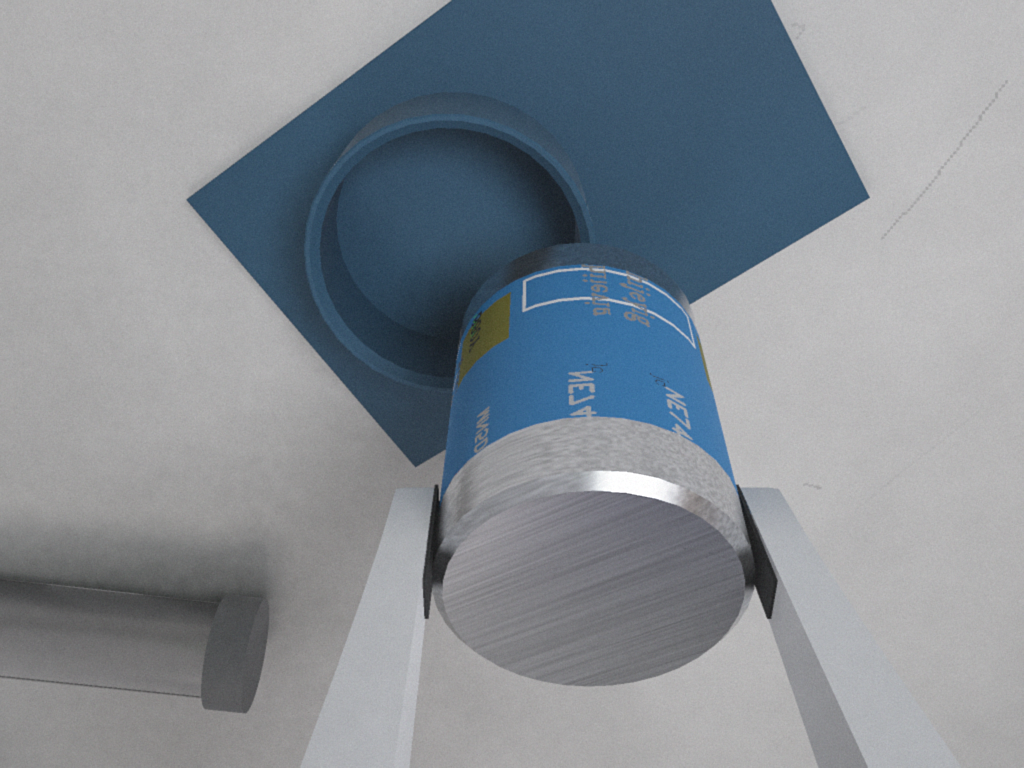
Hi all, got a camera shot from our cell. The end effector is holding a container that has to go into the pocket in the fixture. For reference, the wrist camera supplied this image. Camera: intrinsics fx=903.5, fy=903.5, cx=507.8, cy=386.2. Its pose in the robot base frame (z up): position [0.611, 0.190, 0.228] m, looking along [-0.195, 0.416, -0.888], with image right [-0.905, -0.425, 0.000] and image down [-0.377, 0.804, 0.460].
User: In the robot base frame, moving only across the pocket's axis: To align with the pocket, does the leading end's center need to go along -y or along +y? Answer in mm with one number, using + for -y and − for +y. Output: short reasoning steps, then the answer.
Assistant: Move right ≈ -28.6 mm, along [-0.90, -0.44, 0.00]
Move farther from the camera ≈ -14.8 mm, along [-0.44, 0.90, 0.00]
y: -28.6 × -0.44 + -14.8 × 0.9 = -0.7 mm
=> 0.7
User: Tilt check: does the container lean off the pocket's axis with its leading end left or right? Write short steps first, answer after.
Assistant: Leading end at [577, 342]
50 mm back along its center line: [586, 500]
If it were straight, that would be at [596, 460]
The difference has a component of 8.0 px left
At about 5.58 px/mm, that's 8.0 / 5.58 = 1.4 mm
Its rear end leans asin(1.4 / 50) = 2° that way, so its leading end points right
=> Right
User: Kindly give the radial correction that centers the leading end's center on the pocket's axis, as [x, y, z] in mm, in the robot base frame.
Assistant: [32.2, -0.8, 0.0]
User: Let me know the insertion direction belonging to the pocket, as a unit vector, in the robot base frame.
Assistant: [0.00, 0.00, -1.00]
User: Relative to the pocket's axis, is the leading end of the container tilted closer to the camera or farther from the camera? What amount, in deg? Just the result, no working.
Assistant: Closer, 10°
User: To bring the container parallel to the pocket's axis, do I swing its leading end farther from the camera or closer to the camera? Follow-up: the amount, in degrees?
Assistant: Farther, 10°
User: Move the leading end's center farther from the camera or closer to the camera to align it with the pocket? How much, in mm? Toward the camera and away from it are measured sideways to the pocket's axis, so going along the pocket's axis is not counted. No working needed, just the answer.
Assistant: Closer, 14.8 mm
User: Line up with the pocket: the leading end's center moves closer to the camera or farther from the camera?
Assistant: Closer
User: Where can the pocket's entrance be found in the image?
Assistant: [450, 264]
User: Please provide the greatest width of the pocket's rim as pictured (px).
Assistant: 264 px
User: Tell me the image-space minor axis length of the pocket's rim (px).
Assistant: 249 px
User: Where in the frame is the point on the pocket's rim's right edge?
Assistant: [582, 262]
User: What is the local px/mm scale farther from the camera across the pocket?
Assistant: 4.1
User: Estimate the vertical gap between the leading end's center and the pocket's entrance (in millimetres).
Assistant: 11.7 mm
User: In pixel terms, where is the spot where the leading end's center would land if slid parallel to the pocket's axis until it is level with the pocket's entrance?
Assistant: [573, 321]
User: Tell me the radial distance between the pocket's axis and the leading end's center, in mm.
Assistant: 32.2 mm
